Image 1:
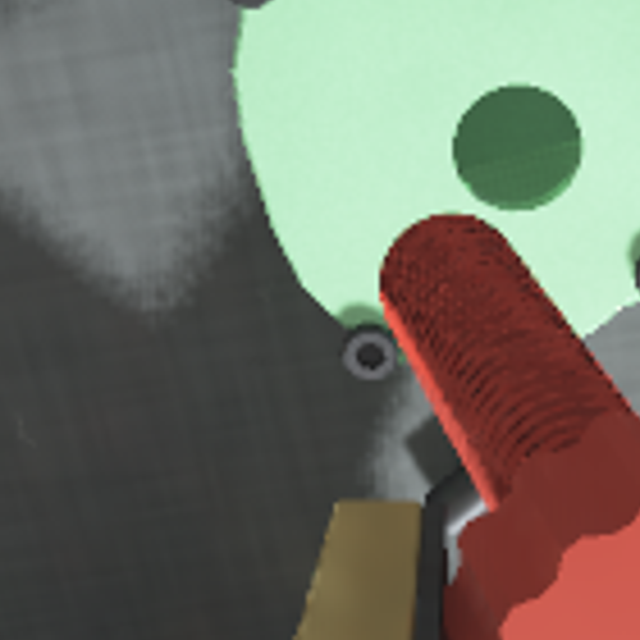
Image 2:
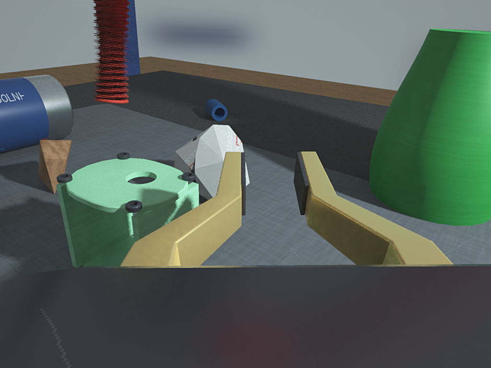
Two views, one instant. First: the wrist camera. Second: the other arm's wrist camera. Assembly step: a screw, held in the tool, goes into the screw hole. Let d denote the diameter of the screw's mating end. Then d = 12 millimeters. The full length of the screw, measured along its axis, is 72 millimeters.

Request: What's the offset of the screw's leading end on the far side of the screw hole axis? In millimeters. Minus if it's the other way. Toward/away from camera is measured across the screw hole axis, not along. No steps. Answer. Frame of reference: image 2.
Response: -3.1
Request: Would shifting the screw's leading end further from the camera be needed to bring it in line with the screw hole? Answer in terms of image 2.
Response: Yes
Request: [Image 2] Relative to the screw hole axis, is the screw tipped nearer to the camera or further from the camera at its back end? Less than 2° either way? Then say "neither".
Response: Further
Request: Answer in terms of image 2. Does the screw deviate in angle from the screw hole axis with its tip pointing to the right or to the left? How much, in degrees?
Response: 6° left
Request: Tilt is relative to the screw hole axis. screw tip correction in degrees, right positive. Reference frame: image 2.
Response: 6
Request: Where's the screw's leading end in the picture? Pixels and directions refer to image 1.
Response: [446, 280]
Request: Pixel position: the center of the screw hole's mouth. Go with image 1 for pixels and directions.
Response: [517, 149]
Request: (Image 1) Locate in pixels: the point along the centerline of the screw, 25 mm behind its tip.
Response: [518, 393]
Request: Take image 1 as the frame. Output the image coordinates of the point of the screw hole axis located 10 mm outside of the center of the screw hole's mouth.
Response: [526, 187]
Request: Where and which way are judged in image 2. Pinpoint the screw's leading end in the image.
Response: [111, 101]
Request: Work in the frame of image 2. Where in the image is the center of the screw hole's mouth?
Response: [141, 177]
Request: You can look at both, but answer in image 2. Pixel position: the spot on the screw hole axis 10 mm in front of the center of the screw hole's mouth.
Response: [139, 155]
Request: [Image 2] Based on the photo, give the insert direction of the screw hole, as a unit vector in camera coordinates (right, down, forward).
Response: [-0.04, 0.90, 0.44]
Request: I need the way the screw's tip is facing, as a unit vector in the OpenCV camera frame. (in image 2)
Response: [-0.11, 0.95, 0.29]
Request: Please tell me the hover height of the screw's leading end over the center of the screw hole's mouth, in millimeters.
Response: 32.5
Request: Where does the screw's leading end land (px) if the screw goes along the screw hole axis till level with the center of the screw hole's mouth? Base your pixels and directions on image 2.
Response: [121, 182]
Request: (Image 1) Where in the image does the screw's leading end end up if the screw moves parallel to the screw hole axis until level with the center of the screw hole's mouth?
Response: [429, 142]
